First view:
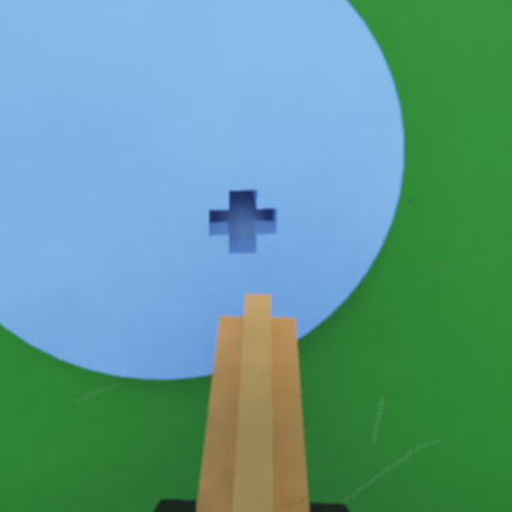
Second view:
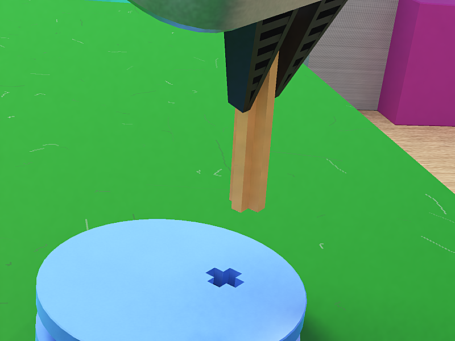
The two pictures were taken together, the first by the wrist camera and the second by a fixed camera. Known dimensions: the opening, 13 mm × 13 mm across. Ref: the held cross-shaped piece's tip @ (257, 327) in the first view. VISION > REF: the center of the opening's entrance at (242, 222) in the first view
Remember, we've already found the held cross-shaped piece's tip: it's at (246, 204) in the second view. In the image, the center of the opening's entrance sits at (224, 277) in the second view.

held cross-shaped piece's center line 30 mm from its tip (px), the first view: (253, 470)
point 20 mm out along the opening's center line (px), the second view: (231, 225)
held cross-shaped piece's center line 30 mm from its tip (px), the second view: (253, 120)
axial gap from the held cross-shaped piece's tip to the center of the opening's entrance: 29.7 mm
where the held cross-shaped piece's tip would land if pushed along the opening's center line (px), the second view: (236, 282)
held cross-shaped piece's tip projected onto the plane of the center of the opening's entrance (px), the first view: (243, 244)
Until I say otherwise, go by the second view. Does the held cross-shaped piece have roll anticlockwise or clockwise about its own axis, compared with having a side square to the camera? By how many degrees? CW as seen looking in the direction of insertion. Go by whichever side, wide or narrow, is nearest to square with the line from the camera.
clockwise, 34°
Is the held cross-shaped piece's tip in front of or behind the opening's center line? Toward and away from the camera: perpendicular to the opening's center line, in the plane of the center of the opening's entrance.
in front
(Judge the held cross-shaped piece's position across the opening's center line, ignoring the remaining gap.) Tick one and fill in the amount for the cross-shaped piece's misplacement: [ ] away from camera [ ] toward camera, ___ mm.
Toward camera, 2.4 mm
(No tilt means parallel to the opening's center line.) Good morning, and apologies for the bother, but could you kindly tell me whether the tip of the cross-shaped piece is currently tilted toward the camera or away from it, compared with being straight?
Away
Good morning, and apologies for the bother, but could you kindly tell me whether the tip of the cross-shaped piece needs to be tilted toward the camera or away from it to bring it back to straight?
Toward
